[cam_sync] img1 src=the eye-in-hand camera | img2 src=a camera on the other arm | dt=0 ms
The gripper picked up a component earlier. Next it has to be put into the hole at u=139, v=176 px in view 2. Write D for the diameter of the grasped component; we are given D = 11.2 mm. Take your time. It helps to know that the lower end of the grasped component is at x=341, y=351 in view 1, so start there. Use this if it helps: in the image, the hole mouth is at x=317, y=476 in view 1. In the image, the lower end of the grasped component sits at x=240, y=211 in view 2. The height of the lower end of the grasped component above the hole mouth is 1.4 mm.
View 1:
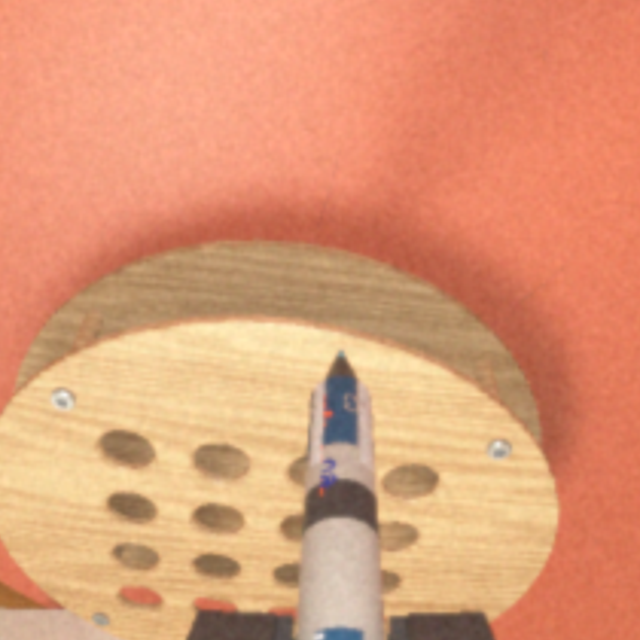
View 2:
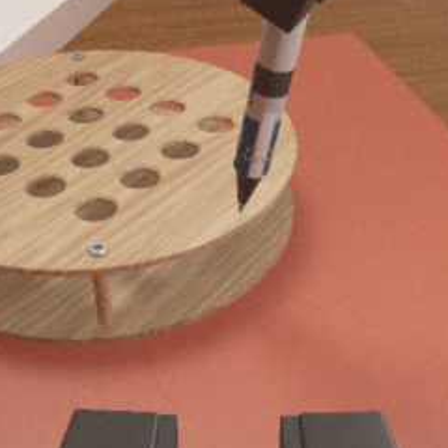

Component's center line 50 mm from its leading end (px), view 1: x=340, y=521
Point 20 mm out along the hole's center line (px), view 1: x=314, y=544
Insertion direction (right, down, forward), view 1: [-0.02, -0.61, 0.79]
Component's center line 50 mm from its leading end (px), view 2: x=272, y=77
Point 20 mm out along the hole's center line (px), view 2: x=136, y=125
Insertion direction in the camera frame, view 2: [-0.03, 0.89, 0.45]
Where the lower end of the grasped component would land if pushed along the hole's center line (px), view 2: x=240, y=215
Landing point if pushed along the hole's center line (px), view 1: x=341, y=347
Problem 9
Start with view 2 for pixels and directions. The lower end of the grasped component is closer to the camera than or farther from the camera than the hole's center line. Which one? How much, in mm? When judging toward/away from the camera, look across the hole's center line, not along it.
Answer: Closer, 24.1 mm
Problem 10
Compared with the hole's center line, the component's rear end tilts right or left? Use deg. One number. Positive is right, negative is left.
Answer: 9
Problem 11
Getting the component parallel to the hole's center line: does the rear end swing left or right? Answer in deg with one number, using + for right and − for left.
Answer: -9
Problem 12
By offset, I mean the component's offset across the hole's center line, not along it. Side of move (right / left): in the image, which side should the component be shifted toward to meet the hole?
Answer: Left
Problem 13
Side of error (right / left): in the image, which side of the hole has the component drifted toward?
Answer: Right
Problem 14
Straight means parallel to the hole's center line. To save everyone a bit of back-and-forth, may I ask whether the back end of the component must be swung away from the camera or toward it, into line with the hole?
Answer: Away
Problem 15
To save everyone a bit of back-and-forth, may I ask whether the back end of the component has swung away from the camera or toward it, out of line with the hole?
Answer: Toward
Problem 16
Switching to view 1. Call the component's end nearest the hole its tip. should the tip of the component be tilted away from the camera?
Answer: no
